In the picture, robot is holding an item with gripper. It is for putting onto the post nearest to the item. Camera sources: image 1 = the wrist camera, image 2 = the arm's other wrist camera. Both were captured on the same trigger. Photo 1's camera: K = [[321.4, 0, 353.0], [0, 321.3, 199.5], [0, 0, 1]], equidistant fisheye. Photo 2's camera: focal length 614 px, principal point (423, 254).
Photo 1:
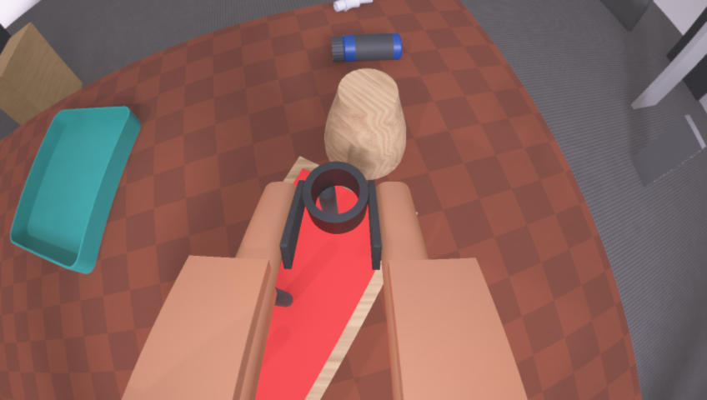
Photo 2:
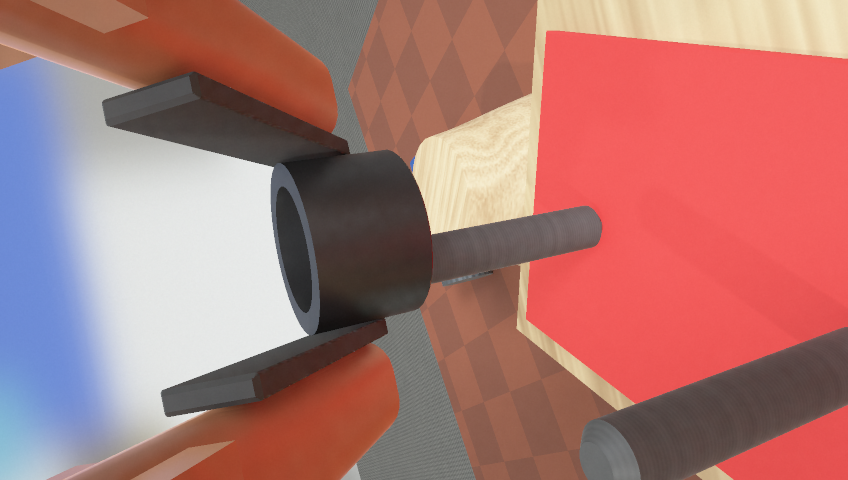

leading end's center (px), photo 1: (337, 205)
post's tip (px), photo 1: (325, 188)
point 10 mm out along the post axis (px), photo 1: (323, 178)
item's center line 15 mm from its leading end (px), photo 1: (335, 191)
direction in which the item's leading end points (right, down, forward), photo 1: [0.00, 0.36, 0.93]
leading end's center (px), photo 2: (397, 230)
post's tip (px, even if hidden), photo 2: (388, 268)
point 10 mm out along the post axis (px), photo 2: (328, 280)
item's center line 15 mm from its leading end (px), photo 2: (297, 249)
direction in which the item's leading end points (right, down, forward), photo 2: [0.90, -0.18, 0.40]
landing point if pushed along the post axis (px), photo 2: (398, 230)
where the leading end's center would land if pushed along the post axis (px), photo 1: (337, 205)
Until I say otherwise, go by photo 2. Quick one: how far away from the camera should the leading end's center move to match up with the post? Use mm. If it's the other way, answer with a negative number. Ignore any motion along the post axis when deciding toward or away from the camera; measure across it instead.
7.3
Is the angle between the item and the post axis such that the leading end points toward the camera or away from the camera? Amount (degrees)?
0°
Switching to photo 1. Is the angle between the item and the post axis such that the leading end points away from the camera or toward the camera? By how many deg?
0°
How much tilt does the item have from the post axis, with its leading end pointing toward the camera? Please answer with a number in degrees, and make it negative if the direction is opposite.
0
